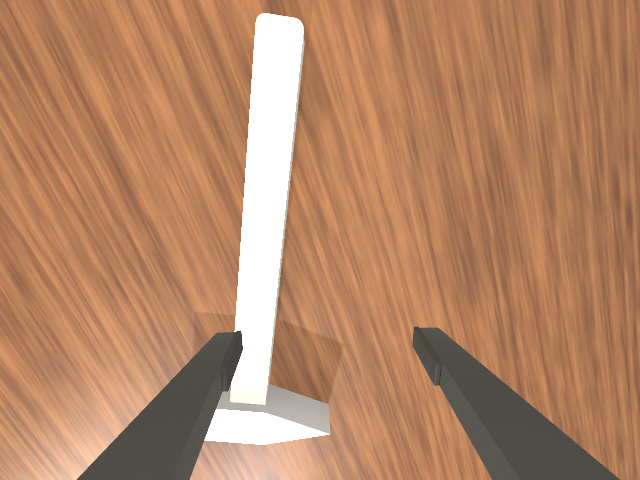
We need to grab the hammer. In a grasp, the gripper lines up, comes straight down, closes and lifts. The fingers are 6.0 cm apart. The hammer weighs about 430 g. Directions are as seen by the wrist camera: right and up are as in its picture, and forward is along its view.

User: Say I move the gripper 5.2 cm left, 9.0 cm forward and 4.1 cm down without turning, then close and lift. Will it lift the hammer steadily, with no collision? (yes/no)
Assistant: yes

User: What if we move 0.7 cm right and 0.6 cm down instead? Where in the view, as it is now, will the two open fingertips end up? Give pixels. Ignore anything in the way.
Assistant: (263, 357) and (432, 353)

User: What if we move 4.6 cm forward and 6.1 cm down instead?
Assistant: (265, 431) and (384, 427)
